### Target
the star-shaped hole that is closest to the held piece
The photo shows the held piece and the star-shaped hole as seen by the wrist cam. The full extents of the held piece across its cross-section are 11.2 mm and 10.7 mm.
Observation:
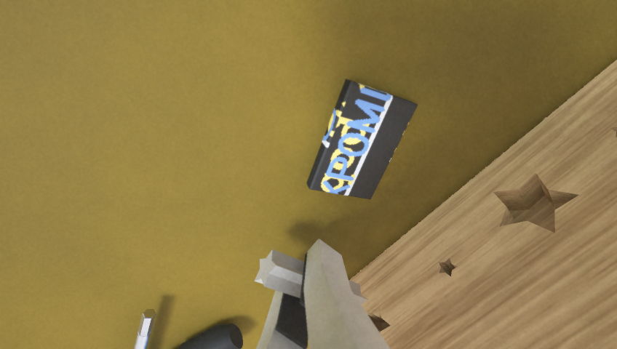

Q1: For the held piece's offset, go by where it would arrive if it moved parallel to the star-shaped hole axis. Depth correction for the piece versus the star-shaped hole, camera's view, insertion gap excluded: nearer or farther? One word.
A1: nearer

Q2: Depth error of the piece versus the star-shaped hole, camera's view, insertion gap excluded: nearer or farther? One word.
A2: farther

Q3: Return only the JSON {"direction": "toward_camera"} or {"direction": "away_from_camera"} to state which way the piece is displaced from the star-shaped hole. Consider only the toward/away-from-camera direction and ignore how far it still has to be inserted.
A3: {"direction": "away_from_camera"}

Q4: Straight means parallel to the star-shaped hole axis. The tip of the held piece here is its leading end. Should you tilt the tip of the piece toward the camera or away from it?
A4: away

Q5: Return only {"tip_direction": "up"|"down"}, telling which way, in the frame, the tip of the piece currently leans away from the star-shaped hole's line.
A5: {"tip_direction": "up"}

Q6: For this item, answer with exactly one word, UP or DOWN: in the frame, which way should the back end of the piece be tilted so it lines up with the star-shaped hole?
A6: UP

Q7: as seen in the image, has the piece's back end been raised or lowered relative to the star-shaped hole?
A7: it's been lowered.

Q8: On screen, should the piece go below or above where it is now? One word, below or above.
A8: below

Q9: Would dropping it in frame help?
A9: Yes

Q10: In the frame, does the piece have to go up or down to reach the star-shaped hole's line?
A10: It has to go down in the frame.
